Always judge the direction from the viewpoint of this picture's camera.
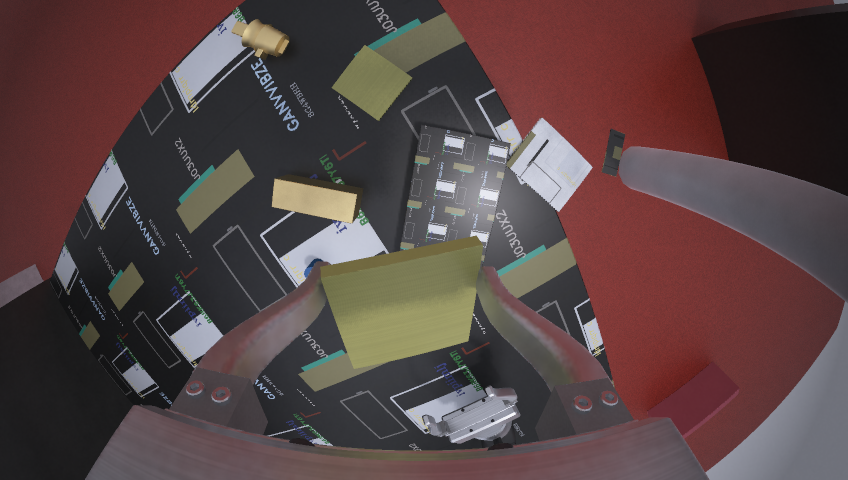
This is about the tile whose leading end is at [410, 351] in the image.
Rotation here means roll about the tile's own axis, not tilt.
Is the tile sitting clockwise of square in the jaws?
No
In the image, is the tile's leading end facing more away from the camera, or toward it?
Away
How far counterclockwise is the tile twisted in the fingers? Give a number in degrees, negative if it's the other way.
15
